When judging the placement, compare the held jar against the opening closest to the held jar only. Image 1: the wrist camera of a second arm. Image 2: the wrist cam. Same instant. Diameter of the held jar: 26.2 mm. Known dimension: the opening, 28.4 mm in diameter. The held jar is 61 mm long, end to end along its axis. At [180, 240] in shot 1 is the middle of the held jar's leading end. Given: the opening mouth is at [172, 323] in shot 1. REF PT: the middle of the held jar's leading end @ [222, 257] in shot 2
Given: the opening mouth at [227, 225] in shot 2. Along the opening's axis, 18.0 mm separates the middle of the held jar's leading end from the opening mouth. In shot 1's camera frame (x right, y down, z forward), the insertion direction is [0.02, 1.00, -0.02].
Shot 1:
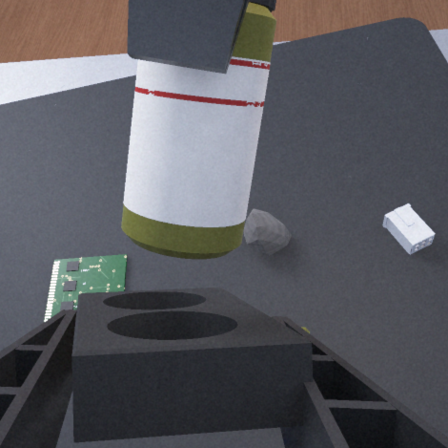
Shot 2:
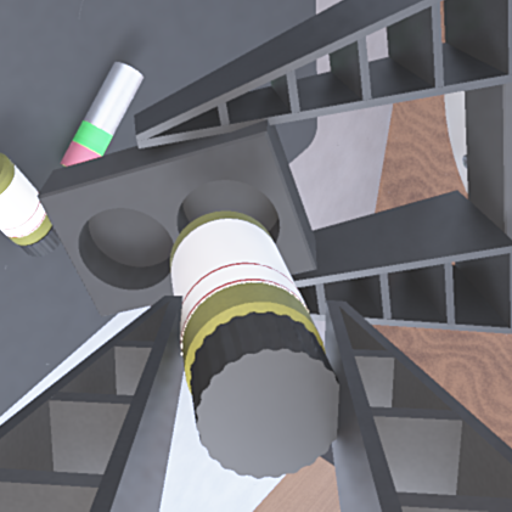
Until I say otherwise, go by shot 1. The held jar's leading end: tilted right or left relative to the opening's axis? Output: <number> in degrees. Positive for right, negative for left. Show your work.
Leading end at [180, 240]
30 mm back along its center line: [198, 101]
If it were straight, that would be at [176, 103]
The difference has a component of 20.6 px right
At about 4.73 px/mm, that's 20.6 / 4.73 = 4.4 mm
Its back end leans asin(4.4 / 30) = 8° that way, so its leading end points left
Answer: -8
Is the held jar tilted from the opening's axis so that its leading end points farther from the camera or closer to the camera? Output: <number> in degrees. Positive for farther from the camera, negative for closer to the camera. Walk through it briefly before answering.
If it were straight, the held jar would be seen about 86° from end-on
It's seen about 72° from end-on
Its back end leans 86 - 72 = 14° closer to the camera, so its leading end points farther from the camera
Answer: +14
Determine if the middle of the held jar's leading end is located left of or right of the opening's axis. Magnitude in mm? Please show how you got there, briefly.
Leading end at [180, 240], opening at [172, 323]
Gap along the axis ≈ 18.0 mm
Pushed straight in, it lands at [182, 324]
Its miss has a component of 10.3 px right
Scale that way ≈ 4.6 px/mm
Offset = 10.3 / 4.6 = 2.2 mm
Answer: right, 2.2 mm
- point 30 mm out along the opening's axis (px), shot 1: [168, 186]
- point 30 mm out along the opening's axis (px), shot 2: [217, 295]
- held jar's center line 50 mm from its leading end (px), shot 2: [258, 375]
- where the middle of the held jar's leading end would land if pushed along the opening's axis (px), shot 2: [228, 218]
